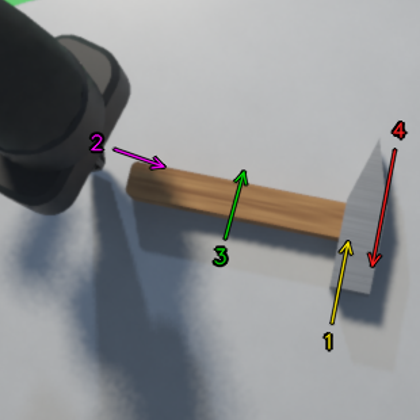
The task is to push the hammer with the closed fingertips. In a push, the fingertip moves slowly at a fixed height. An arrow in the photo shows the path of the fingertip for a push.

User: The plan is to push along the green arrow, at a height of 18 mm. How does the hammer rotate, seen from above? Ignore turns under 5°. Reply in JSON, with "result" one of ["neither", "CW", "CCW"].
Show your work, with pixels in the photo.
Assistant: The push goes from [225, 238] to [243, 172].
In the photo, it goes mostly up.
The center of mass is at [350, 228].
The push's line passes left of the center of mass.
Pushing up, left of the center of mass, turns it clockwise.
Answer: {"result": "CW"}
